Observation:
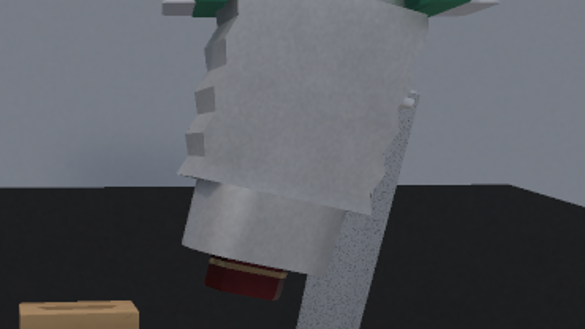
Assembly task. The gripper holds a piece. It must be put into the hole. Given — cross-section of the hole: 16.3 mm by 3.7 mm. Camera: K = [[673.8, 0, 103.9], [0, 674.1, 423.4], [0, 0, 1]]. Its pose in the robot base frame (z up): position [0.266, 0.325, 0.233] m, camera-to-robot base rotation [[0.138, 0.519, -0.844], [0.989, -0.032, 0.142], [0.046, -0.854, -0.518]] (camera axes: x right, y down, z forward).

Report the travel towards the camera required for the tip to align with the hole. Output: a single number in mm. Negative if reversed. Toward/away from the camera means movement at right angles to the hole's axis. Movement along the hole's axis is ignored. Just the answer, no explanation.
6.3

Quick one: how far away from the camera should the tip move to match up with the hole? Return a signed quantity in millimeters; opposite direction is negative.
-6.3

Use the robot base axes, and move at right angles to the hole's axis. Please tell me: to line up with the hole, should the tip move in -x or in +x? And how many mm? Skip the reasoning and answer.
-x, 0.6 mm

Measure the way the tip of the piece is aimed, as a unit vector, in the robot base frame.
[0.16, -0.18, -0.97]

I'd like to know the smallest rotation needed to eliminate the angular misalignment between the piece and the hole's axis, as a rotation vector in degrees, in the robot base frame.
[11, 2, 1]

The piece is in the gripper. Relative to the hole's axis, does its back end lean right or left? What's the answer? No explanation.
Right

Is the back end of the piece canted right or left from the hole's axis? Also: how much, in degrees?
Right, 10°

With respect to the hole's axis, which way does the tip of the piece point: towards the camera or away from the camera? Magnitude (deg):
Towards, 5°

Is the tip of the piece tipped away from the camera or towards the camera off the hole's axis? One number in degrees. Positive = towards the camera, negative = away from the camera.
5
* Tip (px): [244, 294]
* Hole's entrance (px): [78, 306]
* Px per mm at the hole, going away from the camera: 1.6
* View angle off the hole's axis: 76°
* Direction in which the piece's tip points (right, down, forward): [-0.20, 0.92, 0.34]
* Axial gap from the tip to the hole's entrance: 1.6 mm
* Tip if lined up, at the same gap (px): [78, 297]
